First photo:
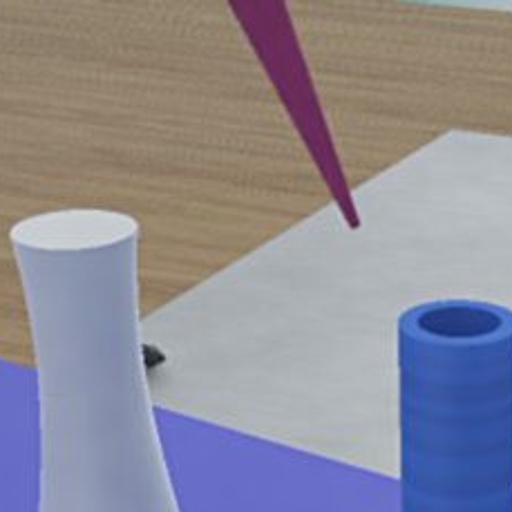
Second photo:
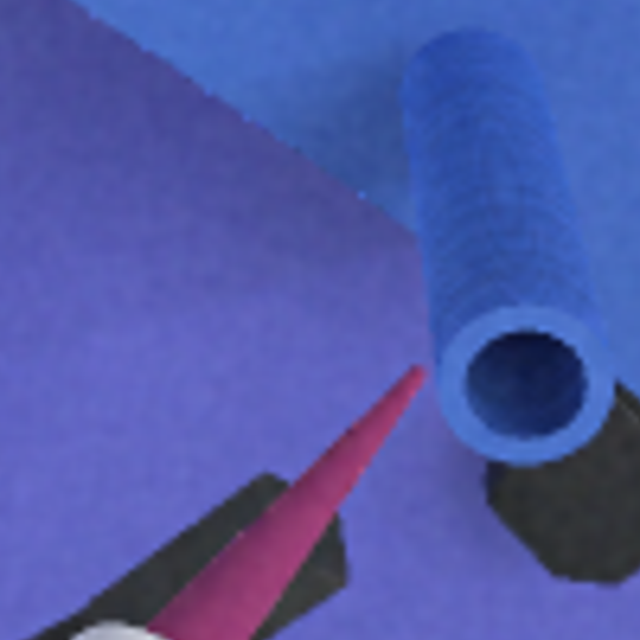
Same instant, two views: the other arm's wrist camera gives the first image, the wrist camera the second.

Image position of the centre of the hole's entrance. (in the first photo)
(459,321)
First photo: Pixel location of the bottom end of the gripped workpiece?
(355,225)
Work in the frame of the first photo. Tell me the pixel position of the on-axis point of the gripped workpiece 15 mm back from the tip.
(304,110)
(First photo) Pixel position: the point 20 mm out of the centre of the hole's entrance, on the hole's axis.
(459,137)
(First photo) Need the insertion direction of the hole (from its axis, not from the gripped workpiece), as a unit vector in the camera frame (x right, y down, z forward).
[-0.02, 0.87, 0.49]
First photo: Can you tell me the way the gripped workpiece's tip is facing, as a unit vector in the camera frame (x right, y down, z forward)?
[0.25, 0.59, 0.77]
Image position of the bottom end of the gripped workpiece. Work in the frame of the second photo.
(418,373)
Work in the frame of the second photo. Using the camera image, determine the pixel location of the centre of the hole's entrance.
(526,385)
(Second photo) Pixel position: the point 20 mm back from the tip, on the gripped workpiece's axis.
(288,529)
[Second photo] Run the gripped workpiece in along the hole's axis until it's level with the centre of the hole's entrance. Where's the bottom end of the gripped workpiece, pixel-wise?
(410,302)
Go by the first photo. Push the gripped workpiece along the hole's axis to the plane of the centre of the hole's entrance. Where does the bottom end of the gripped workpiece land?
(358,323)
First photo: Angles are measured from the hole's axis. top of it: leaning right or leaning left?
left
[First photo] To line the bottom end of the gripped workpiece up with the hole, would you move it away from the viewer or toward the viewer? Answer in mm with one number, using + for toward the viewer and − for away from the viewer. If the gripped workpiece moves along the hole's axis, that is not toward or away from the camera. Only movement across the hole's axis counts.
-0.4
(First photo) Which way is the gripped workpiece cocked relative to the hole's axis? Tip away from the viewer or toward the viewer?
Away
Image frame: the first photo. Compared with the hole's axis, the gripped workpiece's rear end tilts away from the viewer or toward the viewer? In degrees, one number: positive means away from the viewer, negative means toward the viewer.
-22.6
